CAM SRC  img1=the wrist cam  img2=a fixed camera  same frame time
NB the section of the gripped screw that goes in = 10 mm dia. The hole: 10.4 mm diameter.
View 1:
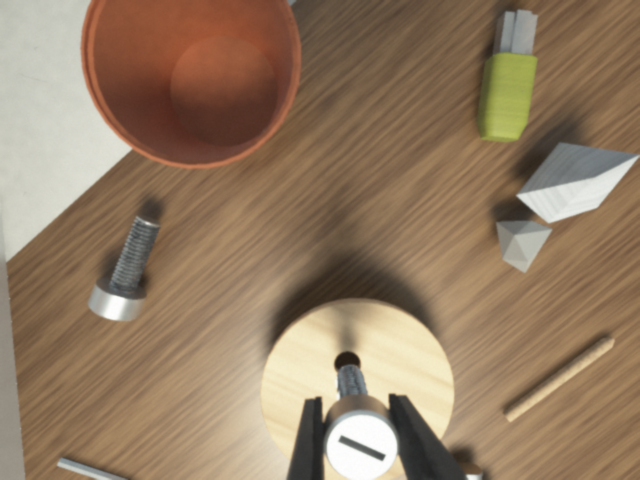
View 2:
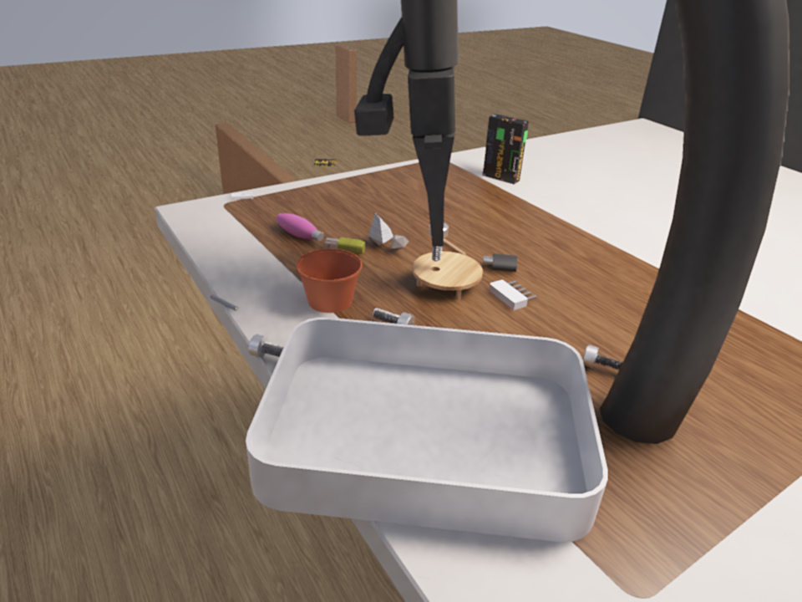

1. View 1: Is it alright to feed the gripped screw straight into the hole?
Yes. It's lined up and straight, so slide it straight in.
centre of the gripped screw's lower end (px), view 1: (349, 378)
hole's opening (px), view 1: (347, 364)
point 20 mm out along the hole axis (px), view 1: (352, 390)
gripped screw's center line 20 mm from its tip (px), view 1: (355, 409)
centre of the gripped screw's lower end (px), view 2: (436, 259)
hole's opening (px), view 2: (435, 268)
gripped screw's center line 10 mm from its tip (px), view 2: (436, 250)
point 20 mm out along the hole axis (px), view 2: (436, 251)
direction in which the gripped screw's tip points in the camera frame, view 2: [-0.04, 0.84, 0.54]
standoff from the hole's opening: 11 mm
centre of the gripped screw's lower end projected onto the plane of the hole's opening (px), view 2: (435, 268)
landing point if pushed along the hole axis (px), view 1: (347, 364)
